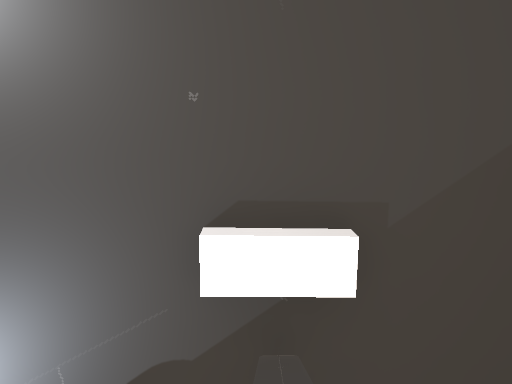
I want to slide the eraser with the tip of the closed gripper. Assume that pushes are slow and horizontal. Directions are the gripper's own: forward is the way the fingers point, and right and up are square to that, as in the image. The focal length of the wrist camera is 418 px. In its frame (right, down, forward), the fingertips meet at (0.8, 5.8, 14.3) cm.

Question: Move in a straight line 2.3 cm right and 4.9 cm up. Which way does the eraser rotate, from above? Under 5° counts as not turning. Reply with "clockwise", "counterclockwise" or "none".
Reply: counterclockwise

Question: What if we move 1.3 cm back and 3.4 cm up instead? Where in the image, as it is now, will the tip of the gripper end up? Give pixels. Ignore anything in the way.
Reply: (282, 278)
